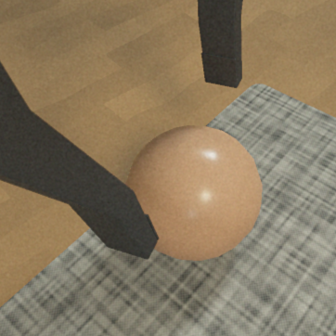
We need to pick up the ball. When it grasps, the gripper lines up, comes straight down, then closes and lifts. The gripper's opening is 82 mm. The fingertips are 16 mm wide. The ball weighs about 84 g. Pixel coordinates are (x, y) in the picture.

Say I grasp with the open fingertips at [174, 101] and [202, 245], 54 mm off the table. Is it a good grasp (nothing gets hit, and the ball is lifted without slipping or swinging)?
No
